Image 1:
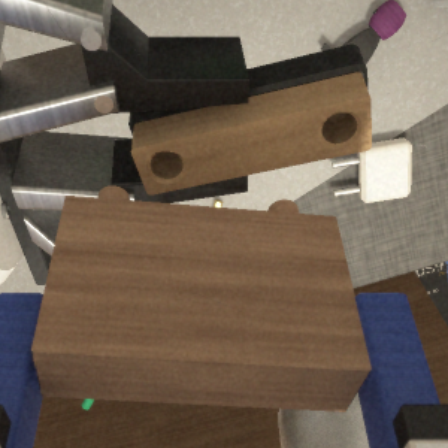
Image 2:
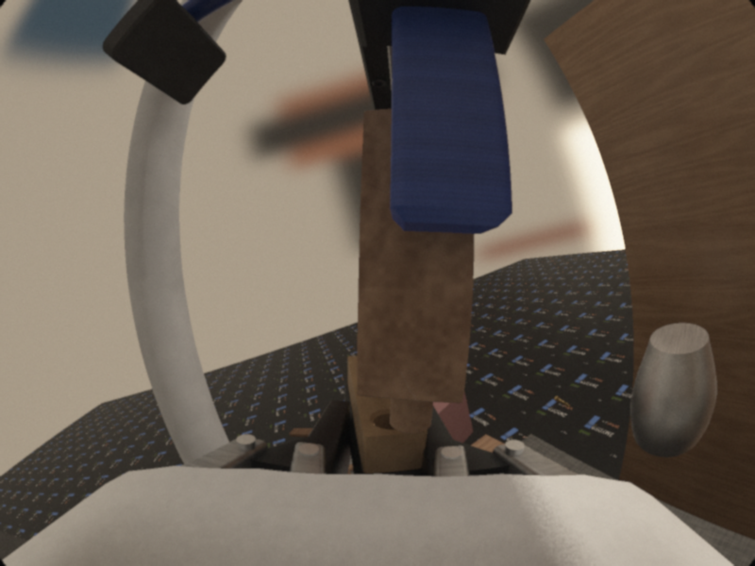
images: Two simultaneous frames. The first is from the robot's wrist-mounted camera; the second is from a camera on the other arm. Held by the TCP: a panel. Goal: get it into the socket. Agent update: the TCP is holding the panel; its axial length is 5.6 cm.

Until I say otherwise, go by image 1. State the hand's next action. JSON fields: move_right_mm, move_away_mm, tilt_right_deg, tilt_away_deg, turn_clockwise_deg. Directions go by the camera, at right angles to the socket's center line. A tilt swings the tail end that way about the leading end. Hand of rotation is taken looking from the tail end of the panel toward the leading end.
{"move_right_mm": 13.9, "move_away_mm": -10.6, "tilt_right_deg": 0, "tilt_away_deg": 0, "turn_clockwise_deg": -20}
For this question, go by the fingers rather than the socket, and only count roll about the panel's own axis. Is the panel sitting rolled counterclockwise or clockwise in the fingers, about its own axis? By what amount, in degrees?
clockwise, 6°
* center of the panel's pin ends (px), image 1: [199, 203]
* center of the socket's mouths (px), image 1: [250, 149]
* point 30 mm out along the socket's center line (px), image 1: [259, 229]
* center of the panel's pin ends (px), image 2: [416, 382]
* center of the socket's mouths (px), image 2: [376, 384]
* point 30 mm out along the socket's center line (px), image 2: [379, 290]
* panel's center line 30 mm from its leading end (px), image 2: [422, 270]
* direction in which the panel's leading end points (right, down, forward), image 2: [-0.02, 1.00, 0.06]
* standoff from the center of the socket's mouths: 6.7 mm
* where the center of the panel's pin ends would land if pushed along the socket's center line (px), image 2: [415, 404]
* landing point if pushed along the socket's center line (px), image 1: [199, 187]
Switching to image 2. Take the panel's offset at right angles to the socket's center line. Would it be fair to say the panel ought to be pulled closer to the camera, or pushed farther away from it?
pushed
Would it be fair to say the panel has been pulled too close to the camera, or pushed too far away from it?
pulled
